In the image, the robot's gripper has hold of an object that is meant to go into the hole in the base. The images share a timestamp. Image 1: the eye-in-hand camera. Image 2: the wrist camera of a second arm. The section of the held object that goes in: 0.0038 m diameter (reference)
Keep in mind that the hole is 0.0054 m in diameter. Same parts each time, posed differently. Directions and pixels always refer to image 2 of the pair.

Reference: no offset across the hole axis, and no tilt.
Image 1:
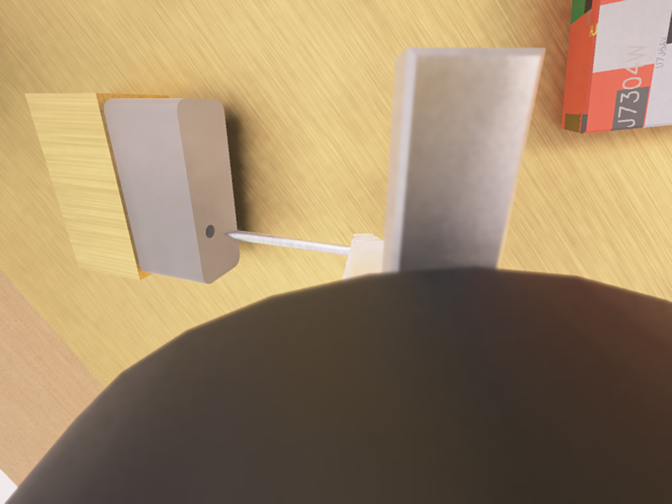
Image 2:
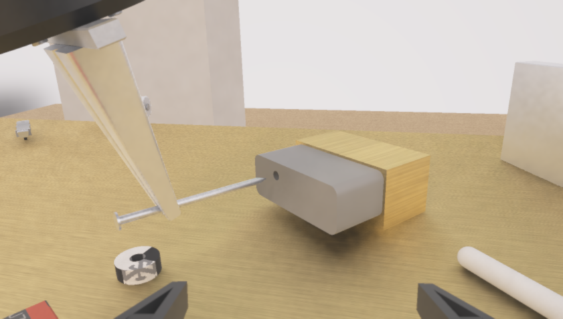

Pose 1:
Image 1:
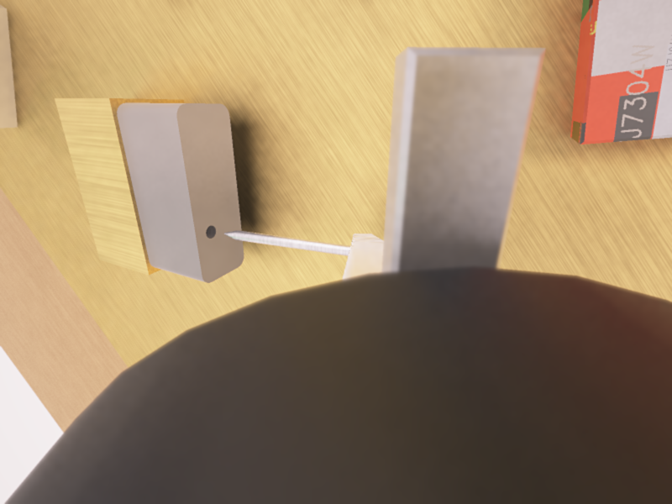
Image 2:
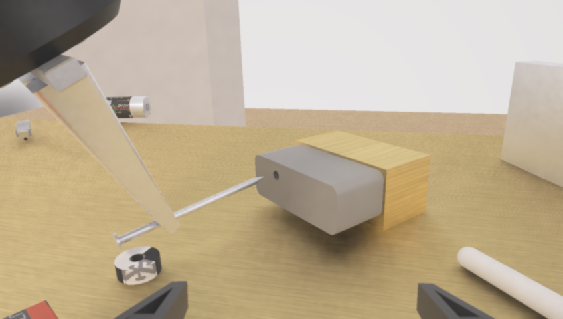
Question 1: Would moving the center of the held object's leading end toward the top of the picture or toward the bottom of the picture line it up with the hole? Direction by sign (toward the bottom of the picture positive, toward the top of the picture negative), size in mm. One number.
1
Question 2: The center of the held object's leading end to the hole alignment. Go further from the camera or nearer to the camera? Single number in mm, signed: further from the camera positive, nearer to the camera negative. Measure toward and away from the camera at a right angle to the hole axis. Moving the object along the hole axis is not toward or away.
2
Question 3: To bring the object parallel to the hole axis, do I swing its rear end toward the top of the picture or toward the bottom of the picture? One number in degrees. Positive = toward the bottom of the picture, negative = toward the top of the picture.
-7
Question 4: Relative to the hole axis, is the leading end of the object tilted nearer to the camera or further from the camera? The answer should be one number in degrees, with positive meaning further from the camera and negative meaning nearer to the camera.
-3
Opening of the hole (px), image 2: [276, 175]
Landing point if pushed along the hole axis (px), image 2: [277, 173]
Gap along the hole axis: 9 mm

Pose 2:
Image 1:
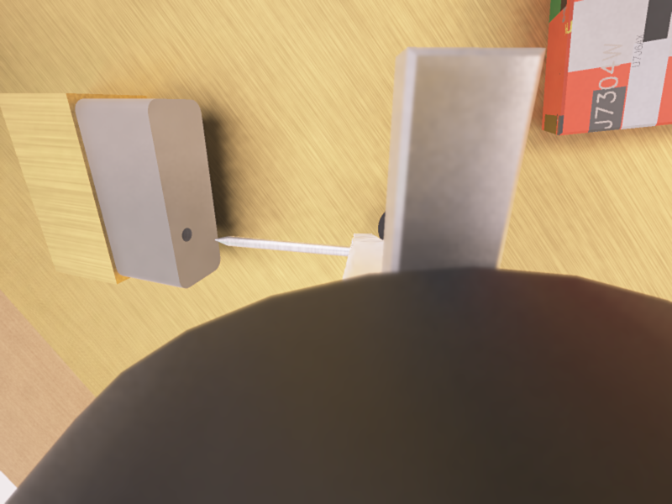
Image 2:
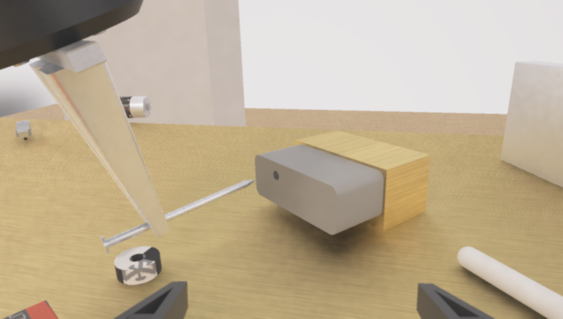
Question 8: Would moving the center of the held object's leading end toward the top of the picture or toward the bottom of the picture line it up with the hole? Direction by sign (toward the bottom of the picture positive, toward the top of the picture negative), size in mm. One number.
1
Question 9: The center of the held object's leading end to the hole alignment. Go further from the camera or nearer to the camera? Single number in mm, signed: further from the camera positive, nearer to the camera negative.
1
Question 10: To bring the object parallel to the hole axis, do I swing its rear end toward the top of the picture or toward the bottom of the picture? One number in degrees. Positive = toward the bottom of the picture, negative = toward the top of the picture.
-7
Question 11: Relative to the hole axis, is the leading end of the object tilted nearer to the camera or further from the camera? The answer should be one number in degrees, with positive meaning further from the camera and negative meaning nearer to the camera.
-3
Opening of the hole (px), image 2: [276, 175]
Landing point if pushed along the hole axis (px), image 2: [276, 173]
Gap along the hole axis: 14 mm
